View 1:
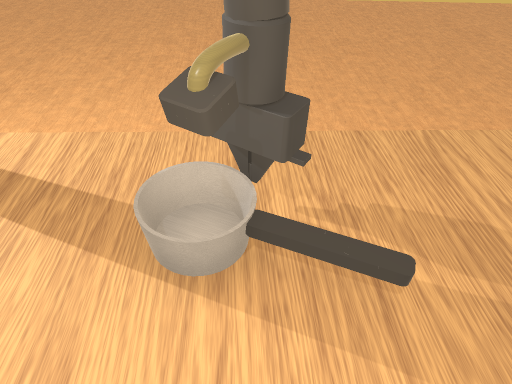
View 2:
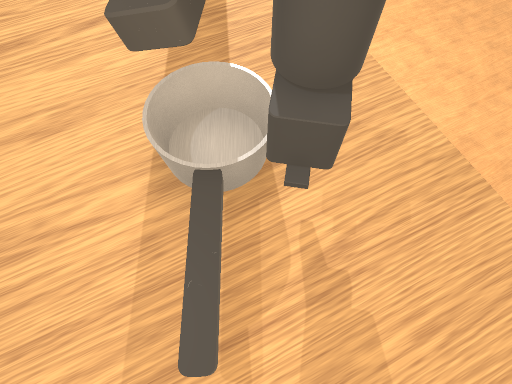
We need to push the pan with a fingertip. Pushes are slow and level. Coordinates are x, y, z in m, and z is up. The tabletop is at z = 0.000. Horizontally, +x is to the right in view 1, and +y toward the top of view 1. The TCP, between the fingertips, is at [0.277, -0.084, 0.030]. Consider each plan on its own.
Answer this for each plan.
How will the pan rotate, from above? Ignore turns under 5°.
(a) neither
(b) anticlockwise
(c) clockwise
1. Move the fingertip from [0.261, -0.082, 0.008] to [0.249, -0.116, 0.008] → a
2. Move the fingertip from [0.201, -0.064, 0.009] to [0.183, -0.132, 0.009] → b
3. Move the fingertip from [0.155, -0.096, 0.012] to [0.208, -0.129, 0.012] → a
